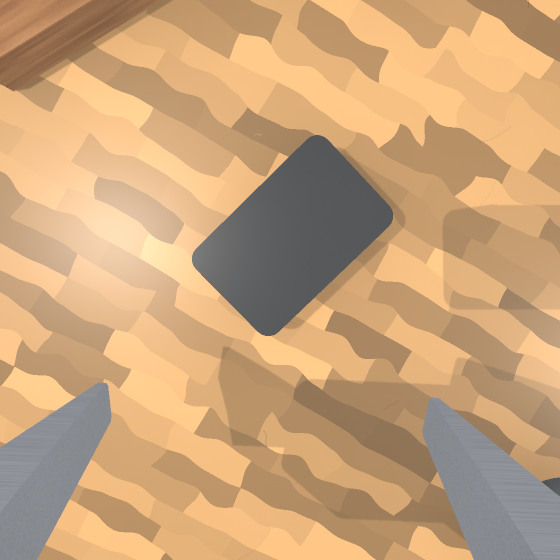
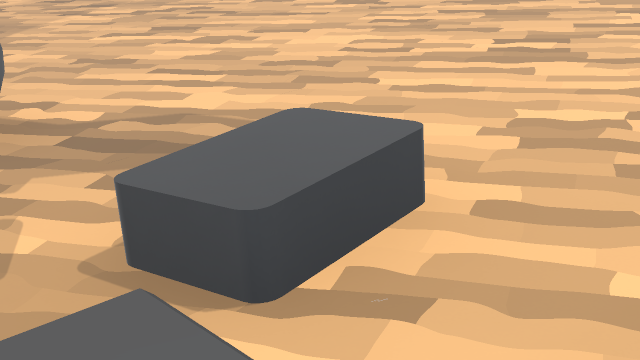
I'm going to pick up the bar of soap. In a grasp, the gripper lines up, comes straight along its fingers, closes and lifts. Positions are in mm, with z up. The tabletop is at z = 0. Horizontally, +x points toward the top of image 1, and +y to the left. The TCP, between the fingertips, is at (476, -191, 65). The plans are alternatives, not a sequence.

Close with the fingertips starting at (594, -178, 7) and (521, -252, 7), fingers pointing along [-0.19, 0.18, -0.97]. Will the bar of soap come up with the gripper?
Yes.

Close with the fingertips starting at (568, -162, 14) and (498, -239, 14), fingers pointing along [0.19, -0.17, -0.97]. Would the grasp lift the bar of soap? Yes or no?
Yes

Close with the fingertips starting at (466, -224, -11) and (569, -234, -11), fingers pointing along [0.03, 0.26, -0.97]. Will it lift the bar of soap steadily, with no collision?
No

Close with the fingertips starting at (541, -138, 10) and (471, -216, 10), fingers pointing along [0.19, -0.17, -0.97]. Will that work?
Yes.

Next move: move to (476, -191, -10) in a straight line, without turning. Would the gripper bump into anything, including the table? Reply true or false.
true

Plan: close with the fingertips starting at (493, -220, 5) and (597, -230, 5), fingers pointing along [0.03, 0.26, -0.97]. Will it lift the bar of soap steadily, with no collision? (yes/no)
no

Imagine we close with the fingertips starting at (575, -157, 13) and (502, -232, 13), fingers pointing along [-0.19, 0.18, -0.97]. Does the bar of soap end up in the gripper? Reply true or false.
true

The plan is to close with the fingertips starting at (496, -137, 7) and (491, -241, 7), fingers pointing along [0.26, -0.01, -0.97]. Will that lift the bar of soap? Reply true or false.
false

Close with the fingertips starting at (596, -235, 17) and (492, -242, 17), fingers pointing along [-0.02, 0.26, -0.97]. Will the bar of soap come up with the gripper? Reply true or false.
false

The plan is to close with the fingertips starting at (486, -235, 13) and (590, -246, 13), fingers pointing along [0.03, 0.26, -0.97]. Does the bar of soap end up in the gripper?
No.

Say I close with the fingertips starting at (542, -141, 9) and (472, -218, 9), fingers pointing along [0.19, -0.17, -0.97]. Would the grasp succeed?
Yes.

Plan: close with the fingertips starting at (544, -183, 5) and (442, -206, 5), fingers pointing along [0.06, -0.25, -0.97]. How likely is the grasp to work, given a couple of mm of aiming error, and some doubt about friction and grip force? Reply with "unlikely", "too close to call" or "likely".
unlikely
